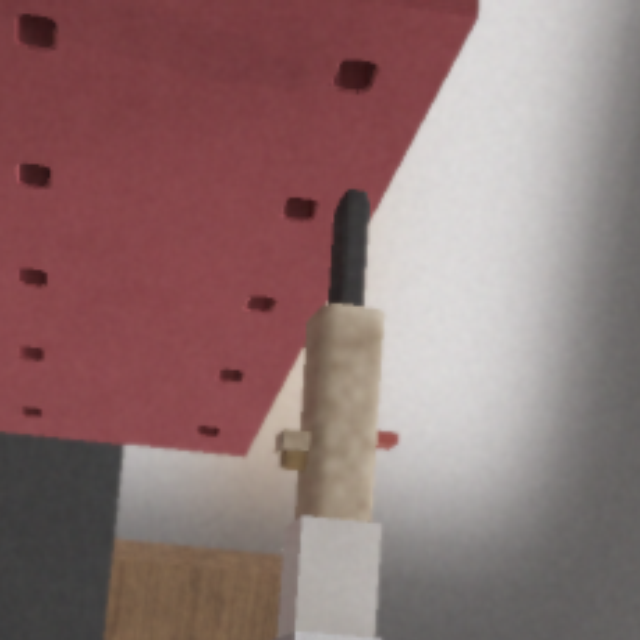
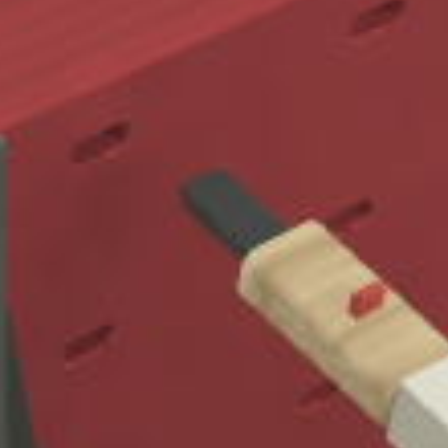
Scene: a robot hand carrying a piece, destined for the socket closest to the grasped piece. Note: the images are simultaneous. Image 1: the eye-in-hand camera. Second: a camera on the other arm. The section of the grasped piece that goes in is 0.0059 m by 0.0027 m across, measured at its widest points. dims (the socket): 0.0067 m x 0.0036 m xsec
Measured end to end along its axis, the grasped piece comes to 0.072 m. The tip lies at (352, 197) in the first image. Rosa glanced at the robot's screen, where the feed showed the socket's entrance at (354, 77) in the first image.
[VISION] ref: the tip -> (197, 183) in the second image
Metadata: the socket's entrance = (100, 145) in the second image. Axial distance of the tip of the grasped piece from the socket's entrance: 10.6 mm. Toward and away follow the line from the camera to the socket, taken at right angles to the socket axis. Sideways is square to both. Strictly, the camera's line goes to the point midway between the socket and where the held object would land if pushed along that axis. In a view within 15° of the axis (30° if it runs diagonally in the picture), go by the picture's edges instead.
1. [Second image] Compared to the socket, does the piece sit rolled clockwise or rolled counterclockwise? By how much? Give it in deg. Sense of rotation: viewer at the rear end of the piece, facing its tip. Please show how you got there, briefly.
Across its tip, its midline runs from (180, 191) to (215, 175)
Matched to the socket, that would run from (180, 192) to (215, 173)
So it's rolled about 4° clockwise
So: Clockwise, 4 degrees

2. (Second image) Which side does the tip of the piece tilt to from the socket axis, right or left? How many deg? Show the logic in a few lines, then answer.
Tip at (197, 183)
30 mm back along its center line: (399, 369)
If it were straight, that would be at (385, 379)
The difference has a component of 17.1 px right
At about 10.69 px/mm, that's 17.1 / 10.69 = 1.6 mm
Its rear end leans asin(1.6 / 30) = 3° that way, so its tip points left
So: Left, 3 degrees

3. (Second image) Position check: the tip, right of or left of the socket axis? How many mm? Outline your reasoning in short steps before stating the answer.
Tip at (197, 183), socket at (100, 145)
Gap along the axis ≈ 10.6 mm
Pushed straight in, it lands at (137, 119)
Its miss has a component of 44.5 px right
Scale that way ≈ 9.76 px/mm
Offset = 44.5 / 9.76 = 4.6 mm
So: Right, 4.6 mm

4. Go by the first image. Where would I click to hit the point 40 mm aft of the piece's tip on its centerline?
(328, 589)

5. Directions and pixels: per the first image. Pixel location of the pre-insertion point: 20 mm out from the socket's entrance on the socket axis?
(341, 269)

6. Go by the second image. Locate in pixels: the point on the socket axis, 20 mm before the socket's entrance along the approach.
(215, 269)

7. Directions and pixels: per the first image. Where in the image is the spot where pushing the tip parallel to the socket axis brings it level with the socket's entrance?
(359, 98)
